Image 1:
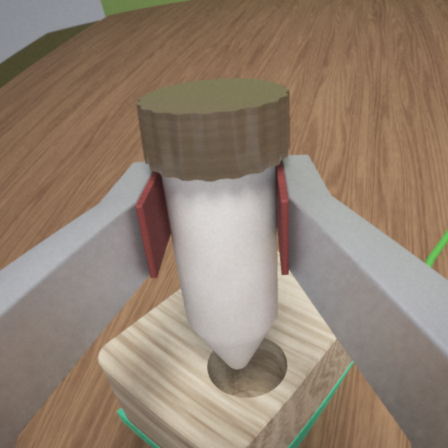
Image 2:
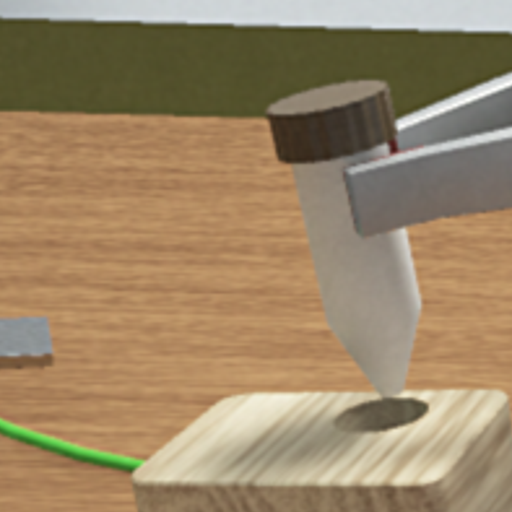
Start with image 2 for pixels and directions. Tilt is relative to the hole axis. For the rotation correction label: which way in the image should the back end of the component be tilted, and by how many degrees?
Right, 2°
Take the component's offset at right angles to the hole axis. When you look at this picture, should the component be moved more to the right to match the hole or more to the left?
left
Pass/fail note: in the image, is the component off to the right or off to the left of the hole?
Off to the right
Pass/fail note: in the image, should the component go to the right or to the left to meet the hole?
To the left
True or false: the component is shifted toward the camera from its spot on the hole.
True
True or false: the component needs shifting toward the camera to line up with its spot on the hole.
False
